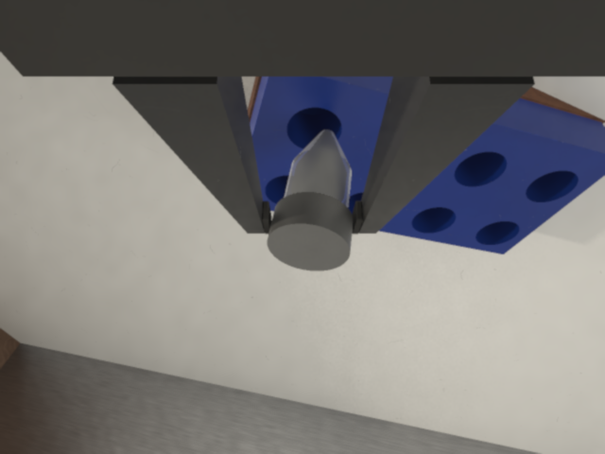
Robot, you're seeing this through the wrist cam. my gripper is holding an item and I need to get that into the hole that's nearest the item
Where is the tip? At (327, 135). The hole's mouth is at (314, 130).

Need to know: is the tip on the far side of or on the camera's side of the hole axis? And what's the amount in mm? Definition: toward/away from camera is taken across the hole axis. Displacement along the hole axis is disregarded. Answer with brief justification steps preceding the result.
Tip at (327, 135), hole at (314, 130)
Gap along the axis ≈ 8.7 mm
Pushed straight in, it lands at (326, 123)
Its miss has a component of 6.3 px towards the camera
Scale that way ≈ 1.6 px/mm
Offset = 6.3 / 1.6 = 3.9 mm
Final answer: Camera's side, 3.9 mm
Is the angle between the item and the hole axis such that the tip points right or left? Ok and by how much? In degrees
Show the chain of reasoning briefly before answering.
Tip at (327, 135)
50 mm back along its center line: (313, 218)
If it were straight, that would be at (331, 219)
The difference has a component of 18.3 px left
At about 2.48 px/mm, that's 18.3 / 2.48 = 7.4 mm
Its rear end leans asin(7.4 / 50) = 9° that way, so its tip points right
Final answer: Right, 9°
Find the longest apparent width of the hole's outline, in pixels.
55 px
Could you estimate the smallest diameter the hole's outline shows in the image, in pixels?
43 px
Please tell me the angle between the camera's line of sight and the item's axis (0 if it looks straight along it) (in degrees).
41°
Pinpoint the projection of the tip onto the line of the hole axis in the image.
(314, 142)
